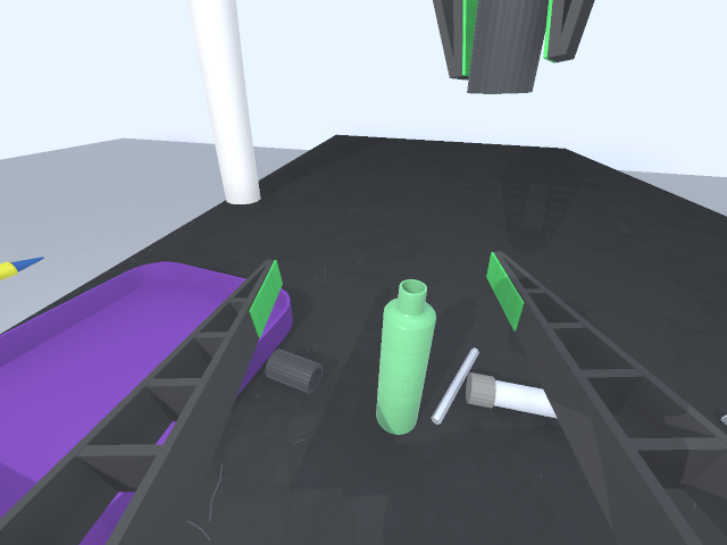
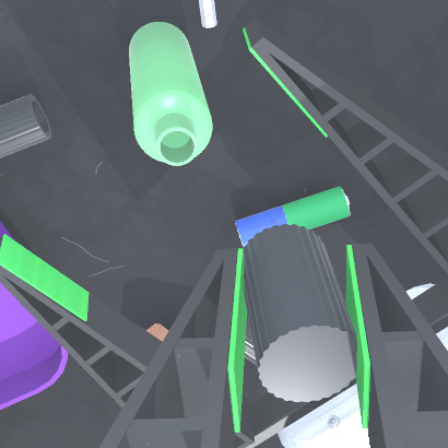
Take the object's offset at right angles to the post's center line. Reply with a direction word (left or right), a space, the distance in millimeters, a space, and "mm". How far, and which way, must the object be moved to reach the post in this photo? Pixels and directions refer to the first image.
left 17 mm

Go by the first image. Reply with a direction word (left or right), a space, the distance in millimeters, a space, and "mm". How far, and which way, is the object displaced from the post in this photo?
right 17 mm

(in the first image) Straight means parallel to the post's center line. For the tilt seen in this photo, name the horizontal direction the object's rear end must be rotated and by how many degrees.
Right, 3°

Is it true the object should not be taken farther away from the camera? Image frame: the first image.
No

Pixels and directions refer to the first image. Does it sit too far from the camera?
No.

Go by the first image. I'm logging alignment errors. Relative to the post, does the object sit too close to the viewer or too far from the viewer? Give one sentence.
It sits too close to the viewer.

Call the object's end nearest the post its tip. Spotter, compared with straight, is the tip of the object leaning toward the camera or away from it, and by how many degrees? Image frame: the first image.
Away from the camera, 2°

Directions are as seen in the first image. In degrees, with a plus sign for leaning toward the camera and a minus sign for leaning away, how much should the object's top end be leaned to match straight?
-2°

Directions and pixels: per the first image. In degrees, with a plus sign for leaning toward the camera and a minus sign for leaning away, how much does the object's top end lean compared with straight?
+2°
